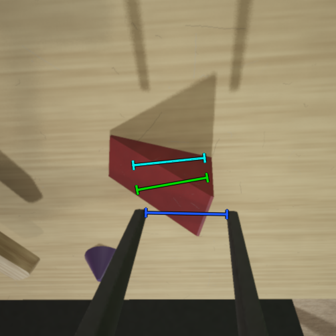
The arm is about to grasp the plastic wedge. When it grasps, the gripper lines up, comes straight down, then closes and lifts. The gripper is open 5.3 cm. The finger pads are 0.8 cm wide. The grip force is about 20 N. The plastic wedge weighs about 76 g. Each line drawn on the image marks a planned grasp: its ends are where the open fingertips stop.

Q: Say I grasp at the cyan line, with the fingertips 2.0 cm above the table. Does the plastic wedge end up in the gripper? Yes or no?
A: No
